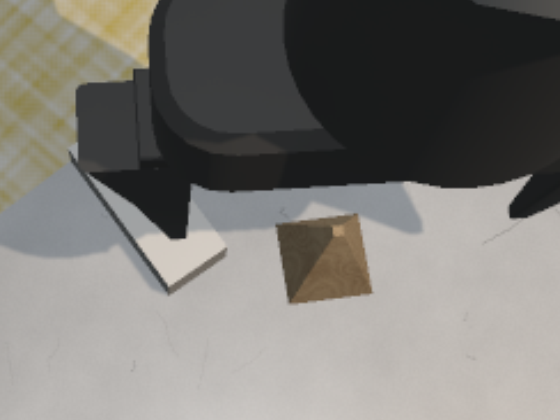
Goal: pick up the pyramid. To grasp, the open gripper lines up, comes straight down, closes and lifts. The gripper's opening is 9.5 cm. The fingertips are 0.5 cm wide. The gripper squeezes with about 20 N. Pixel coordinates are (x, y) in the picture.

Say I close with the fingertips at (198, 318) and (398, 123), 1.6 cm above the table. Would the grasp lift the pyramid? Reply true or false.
false
